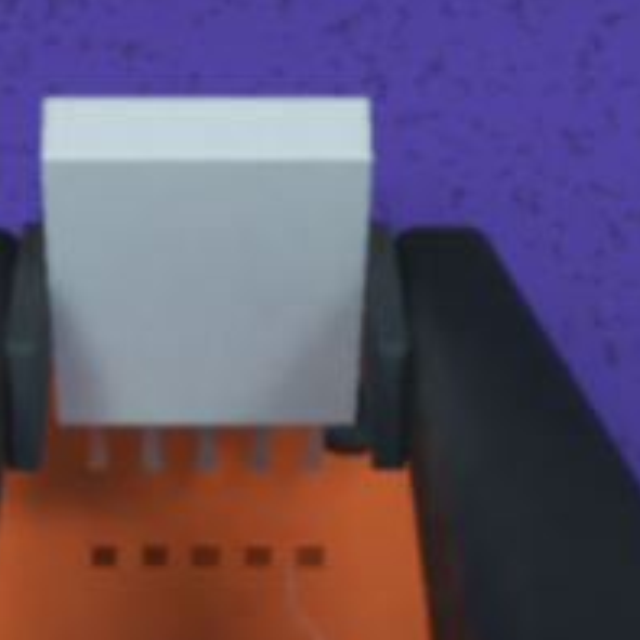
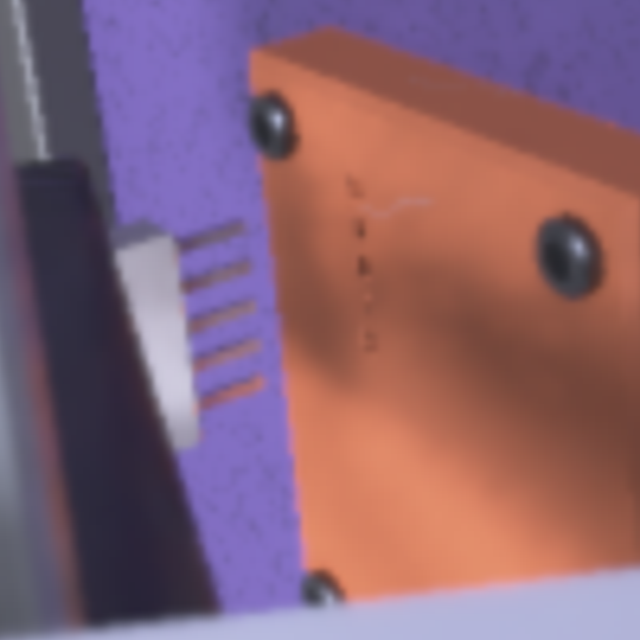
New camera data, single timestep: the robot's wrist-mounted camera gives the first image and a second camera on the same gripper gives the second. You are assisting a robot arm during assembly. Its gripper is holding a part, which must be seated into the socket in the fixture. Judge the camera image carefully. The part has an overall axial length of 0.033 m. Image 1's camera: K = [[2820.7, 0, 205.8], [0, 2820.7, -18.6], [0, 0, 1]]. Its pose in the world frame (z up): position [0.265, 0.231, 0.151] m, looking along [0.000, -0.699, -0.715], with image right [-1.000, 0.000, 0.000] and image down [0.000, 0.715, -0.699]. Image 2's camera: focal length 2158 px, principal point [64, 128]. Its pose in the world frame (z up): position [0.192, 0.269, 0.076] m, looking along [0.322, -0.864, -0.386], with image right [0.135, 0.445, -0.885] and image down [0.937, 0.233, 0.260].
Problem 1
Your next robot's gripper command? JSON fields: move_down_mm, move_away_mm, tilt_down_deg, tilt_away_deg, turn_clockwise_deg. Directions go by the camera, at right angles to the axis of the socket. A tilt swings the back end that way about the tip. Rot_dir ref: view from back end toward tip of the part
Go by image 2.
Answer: {"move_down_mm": 0.0, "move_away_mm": 0.0, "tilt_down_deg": 0, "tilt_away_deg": 0, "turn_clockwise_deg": 0}
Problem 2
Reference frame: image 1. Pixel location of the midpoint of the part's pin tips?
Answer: [206, 463]
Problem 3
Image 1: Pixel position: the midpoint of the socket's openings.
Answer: [206, 554]
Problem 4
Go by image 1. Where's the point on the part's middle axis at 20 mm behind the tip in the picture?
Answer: [206, 272]
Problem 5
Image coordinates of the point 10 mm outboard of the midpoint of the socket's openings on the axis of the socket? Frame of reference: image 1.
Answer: [206, 469]
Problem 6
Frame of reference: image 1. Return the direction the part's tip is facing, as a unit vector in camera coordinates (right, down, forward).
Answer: [0.00, 0.70, 0.72]
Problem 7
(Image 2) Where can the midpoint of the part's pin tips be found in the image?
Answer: [253, 303]
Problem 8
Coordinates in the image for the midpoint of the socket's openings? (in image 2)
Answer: [361, 266]
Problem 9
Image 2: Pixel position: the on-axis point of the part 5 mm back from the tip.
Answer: [201, 321]
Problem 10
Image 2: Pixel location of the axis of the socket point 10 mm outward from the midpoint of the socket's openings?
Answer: [260, 300]
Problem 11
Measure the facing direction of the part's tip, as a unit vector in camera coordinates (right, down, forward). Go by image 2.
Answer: [0.88, -0.26, 0.39]
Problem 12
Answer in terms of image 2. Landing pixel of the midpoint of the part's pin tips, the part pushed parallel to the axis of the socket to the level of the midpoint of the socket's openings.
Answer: [362, 266]
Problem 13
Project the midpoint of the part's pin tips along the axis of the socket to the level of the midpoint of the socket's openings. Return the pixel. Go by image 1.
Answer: [206, 555]
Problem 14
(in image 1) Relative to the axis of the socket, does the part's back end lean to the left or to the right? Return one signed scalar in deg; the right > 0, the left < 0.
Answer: 0.0
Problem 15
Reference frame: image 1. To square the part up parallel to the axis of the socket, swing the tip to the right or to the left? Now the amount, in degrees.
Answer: 0.0°
